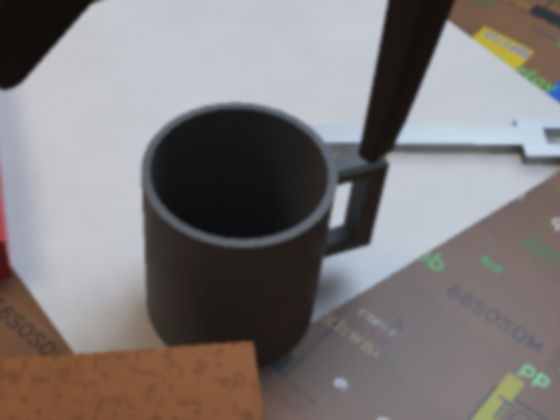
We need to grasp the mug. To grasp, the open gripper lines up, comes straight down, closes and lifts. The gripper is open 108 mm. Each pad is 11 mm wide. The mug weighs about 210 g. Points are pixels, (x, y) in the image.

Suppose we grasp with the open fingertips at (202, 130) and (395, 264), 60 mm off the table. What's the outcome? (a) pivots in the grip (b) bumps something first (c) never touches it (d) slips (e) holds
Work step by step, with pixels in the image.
Way in: clear.
The fingers overlap it by 28 mm from their tips.
Width at the pads: 60 mm
Once gripped, the pads press on it about 30° from head-on.
Weight: about 210 g
Center of mass: (246, 245), 22 mm horizontally from the middle of where it's gripped
The pads can hold that.
Answer: e
